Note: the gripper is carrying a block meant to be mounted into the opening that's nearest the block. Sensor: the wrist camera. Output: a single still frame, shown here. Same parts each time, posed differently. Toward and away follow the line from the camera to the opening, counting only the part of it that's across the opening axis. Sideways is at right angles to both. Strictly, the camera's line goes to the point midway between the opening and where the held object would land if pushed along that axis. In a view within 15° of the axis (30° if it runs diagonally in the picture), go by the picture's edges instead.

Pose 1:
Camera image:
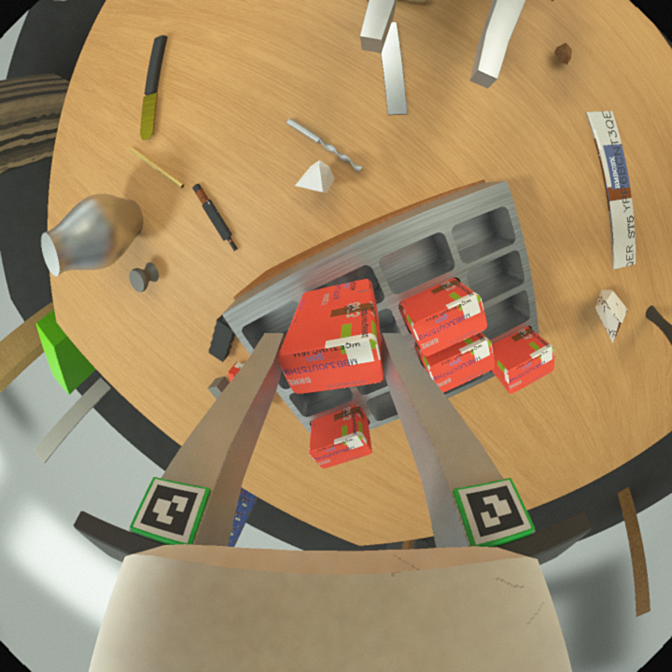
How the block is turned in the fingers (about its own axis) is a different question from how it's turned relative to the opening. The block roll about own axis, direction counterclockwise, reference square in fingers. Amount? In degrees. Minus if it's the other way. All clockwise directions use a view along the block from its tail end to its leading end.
15.4
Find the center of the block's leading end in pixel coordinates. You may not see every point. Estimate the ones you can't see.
(340, 302)
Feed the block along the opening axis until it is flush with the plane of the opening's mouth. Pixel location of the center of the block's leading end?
(340, 300)
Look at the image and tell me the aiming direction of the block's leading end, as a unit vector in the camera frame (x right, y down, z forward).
[0.08, -0.56, 0.82]

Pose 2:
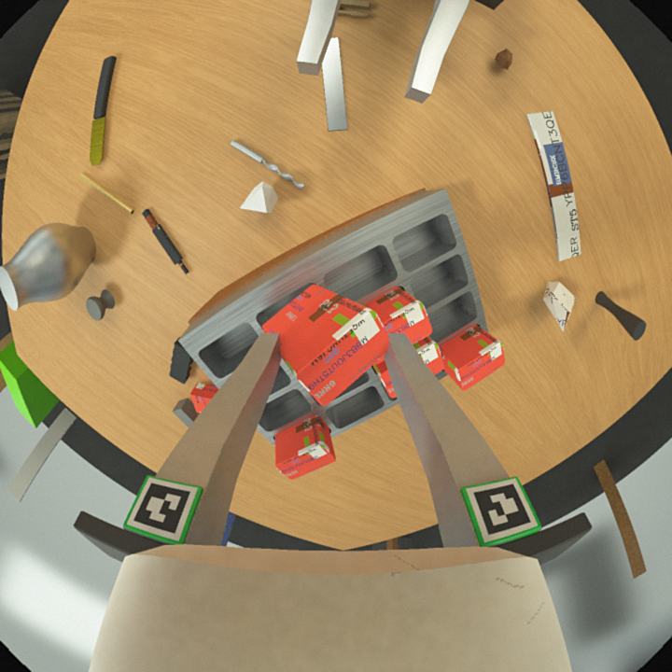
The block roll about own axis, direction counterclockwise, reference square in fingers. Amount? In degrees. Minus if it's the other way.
32.7
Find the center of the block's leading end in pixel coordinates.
(298, 318)
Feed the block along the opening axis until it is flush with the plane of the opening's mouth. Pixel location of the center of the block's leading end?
(297, 312)
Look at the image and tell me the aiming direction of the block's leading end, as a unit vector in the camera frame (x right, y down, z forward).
[-0.45, -0.34, 0.83]

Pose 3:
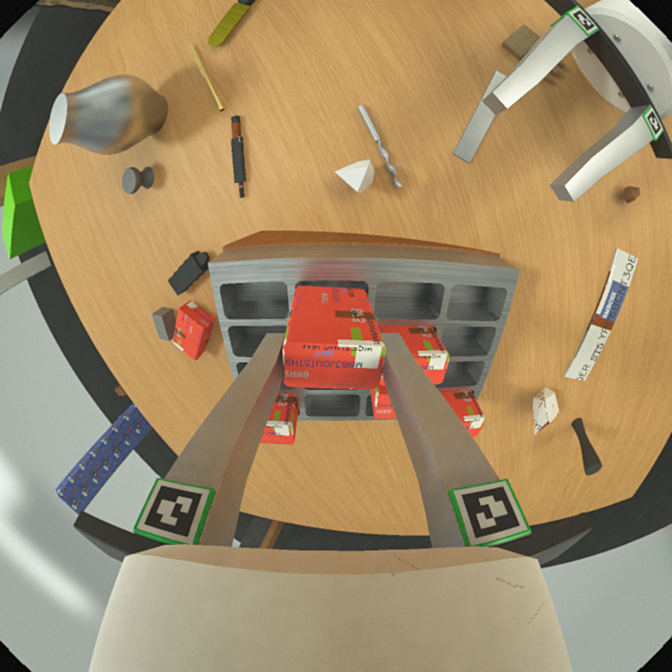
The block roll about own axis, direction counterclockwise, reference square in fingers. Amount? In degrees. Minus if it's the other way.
-4.4
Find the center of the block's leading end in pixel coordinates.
(329, 304)
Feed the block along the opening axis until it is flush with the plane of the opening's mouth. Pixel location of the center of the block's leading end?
(329, 301)
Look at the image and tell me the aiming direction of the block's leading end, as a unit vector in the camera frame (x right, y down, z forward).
[-0.04, -0.53, 0.84]

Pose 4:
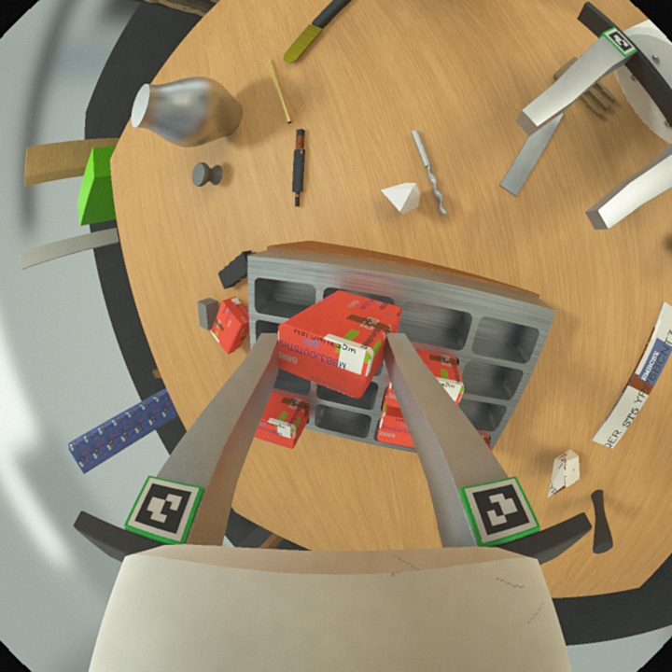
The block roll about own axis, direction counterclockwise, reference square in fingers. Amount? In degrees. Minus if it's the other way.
-8.3
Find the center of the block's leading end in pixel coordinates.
(365, 316)
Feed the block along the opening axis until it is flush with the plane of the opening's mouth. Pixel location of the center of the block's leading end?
(366, 313)
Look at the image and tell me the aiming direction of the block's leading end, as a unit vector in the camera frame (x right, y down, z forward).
[0.41, -0.38, 0.83]
